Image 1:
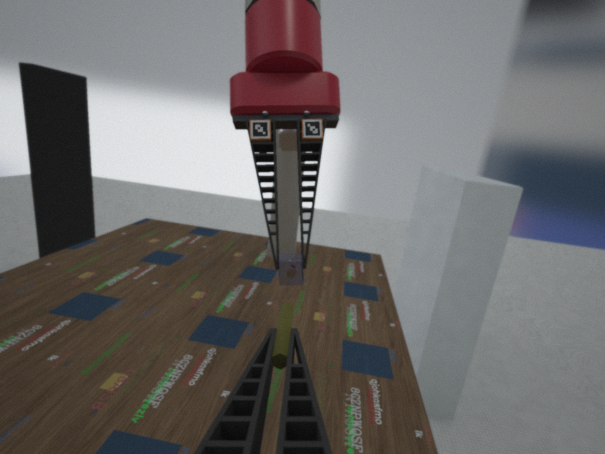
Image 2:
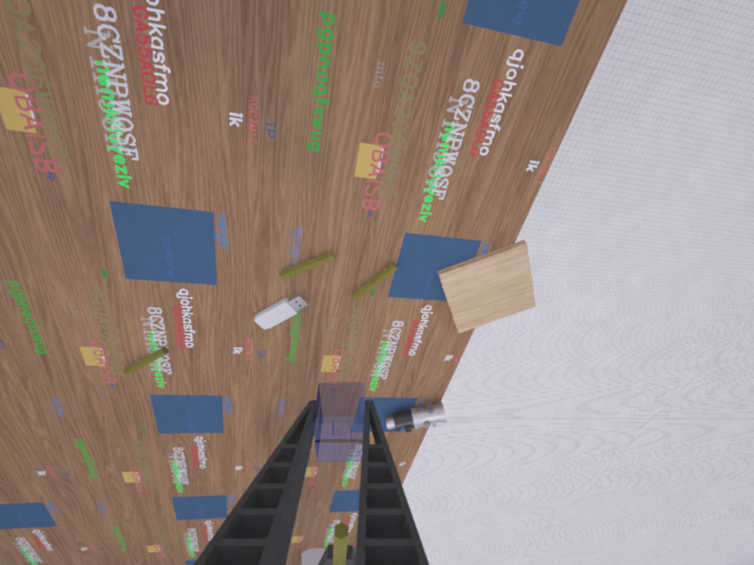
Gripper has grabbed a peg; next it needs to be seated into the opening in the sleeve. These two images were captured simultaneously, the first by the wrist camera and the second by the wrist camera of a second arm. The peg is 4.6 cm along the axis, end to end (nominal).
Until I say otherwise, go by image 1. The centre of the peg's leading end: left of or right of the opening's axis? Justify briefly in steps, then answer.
Leading end at (287, 308), opening at (291, 273)
Gap along the axis ≈ 66.5 mm
Pushed straight in, it lands at (286, 270)
Its miss has a component of 4.7 px left
Scale that way ≈ 1.32 px/mm
Offset = 4.7 / 1.32 = 3.6 mm
So: Left
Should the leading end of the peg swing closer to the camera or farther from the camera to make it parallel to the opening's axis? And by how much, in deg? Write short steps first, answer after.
Leading end at (287, 308)
30 mm back along its center line: (283, 339)
If it were straight, that would be at (288, 335)
The difference has a component of 3.3 px farther from the camera
At about 1.98 px/mm, that's 3.3 / 1.98 = 1.7 mm
Its rear end leans asin(1.7 / 30) = 3° that way, so its leading end points closer to the camera
So: 3° farther
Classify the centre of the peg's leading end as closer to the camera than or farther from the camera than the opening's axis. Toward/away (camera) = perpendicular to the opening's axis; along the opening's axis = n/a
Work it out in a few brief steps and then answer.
Image 1: leading end at (287, 308), opening at (291, 273)
Image 2: leading end at (341, 530), opening at (342, 440)
Let g be the gap along the axis, d the offset away from image 1's camera, and s the offset to the right in image 1
s ≈ -3.5 mm
In image 1 it looks 18.9 mm out along the axis: 0.32 g + 0.95 d + 0.02 s = 18.9
In image 2 it looks 41.0 mm out along the axis: 0.6 g - 0.79 d + 0.13 s = 41.0
Solving: g = 66.1 mm, d = -2.3 mm
So: Closer
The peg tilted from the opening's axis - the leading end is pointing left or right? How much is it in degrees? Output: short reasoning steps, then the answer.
Leading end at (287, 308)
30 mm back along its center line: (283, 339)
If it were straight, that would be at (288, 335)
The difference has a component of 5.5 px left
At about 2.15 px/mm, that's 5.5 / 2.15 = 2.6 mm
Its rear end leans asin(2.6 / 30) = 5° that way, so its leading end points right
So: 5° right
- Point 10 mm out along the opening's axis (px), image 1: (291, 277)
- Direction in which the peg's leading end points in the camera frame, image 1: [0.02, -0.24, 0.97]
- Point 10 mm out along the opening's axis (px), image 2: (344, 455)
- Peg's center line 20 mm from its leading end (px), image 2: (340, 548)
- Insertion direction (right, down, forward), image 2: [0.00, -0.84, -0.54]
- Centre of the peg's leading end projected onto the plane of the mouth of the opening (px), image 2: (333, 444)
